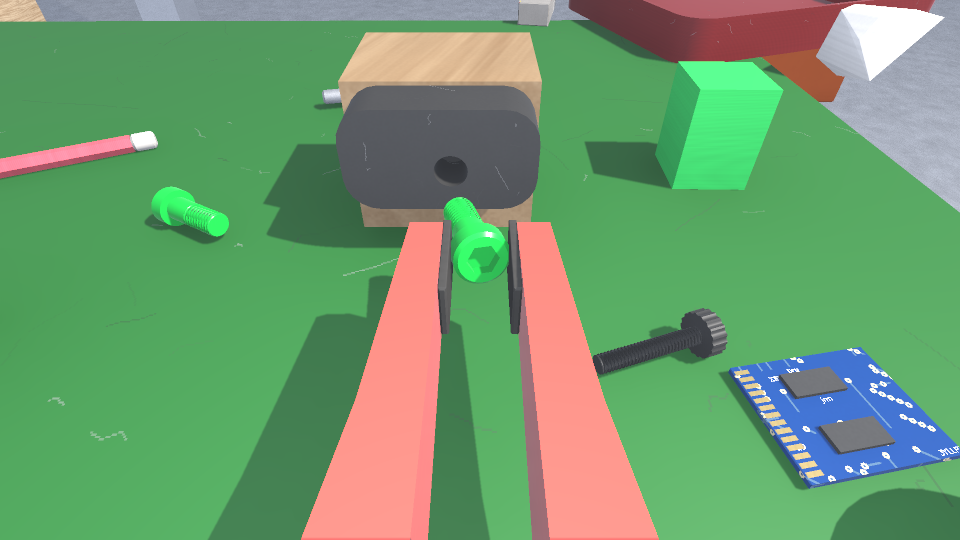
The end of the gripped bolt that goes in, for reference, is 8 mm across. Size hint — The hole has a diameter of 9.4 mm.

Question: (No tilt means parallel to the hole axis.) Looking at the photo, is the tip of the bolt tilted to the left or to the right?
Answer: To the left.
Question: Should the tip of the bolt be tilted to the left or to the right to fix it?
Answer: The tip should be tilted to the right.
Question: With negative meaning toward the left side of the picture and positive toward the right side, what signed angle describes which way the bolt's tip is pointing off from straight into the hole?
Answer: -13°
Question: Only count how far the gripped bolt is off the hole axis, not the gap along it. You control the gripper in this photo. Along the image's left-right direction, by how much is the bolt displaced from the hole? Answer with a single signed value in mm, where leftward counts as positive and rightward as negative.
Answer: -3 mm
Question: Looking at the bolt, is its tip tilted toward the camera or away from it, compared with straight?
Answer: away
